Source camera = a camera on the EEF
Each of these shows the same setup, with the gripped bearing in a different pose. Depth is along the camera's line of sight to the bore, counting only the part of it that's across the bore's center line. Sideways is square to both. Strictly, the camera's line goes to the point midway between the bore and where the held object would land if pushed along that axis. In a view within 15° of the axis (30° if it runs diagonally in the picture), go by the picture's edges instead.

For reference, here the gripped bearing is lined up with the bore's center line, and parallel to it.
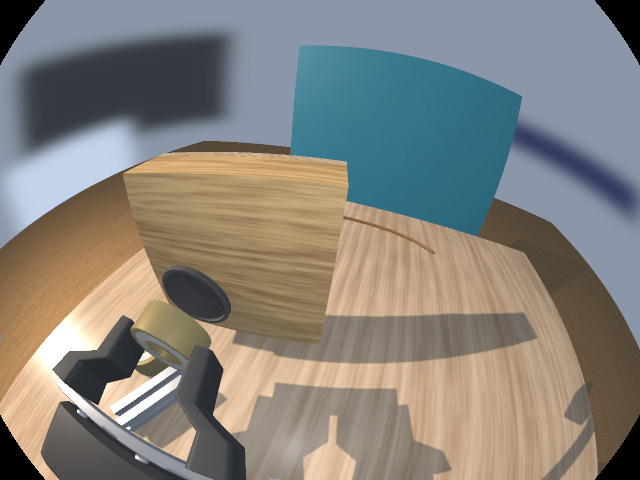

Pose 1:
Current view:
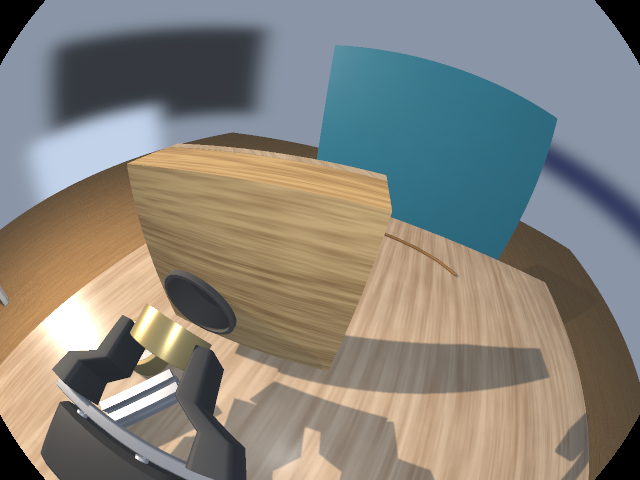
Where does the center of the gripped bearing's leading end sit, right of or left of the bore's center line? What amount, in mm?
left, 2 mm

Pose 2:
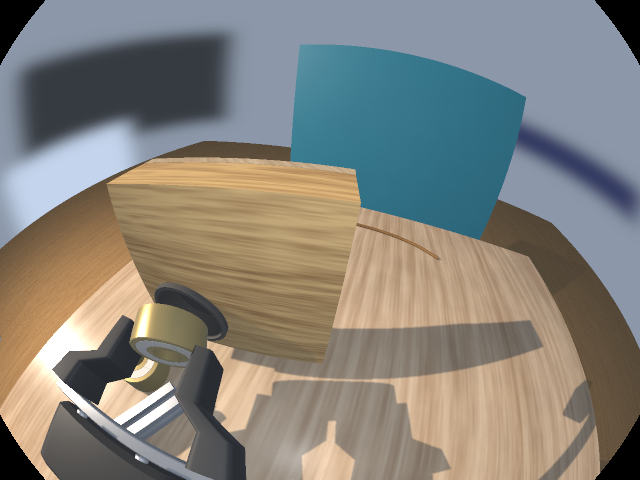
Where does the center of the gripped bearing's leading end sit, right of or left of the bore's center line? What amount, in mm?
left, 5 mm

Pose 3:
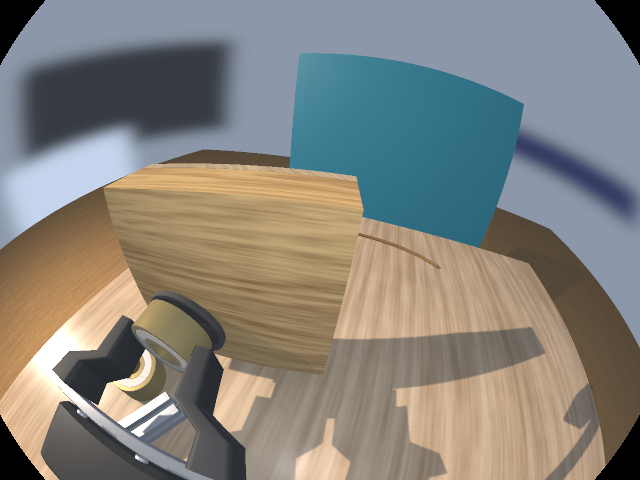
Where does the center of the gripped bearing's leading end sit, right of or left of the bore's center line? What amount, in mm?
left, 2 mm

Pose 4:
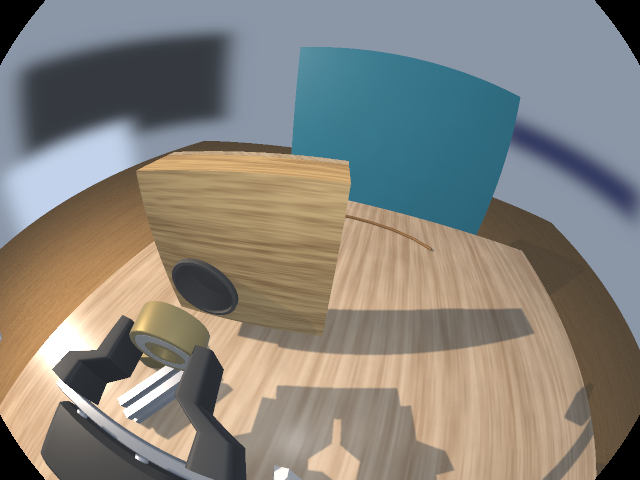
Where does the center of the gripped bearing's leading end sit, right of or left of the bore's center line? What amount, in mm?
left, 3 mm

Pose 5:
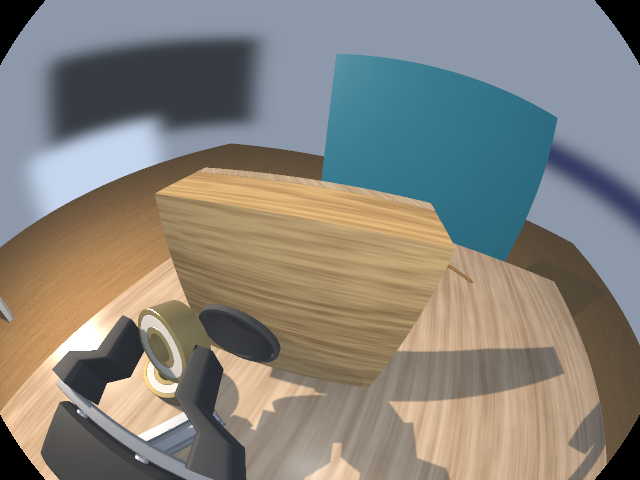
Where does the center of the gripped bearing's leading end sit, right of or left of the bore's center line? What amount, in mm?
left, 23 mm

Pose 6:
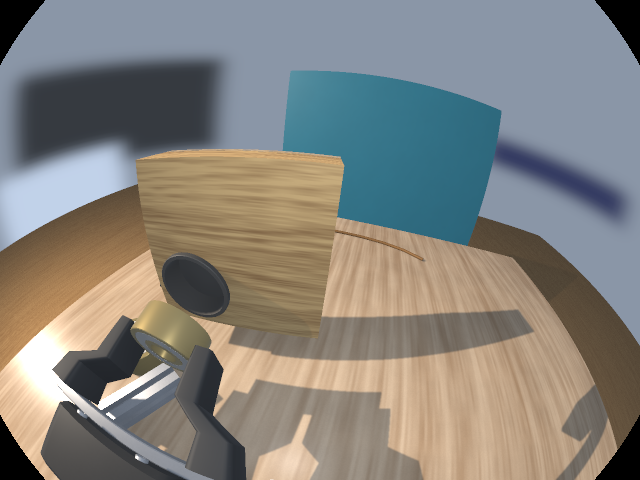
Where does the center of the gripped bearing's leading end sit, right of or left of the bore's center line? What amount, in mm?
right, 4 mm

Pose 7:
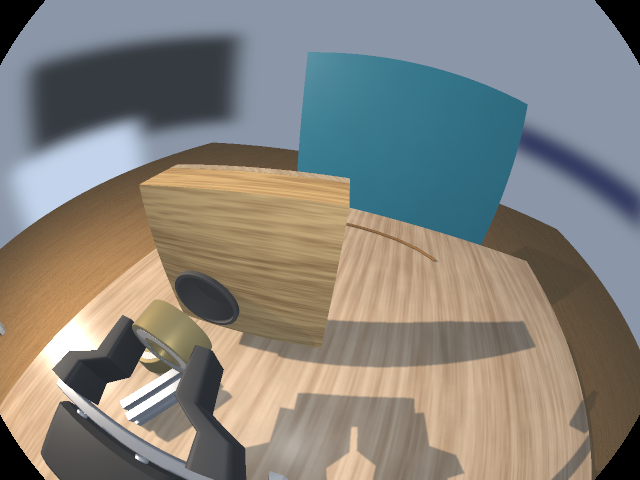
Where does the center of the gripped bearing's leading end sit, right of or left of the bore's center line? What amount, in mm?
left, 4 mm
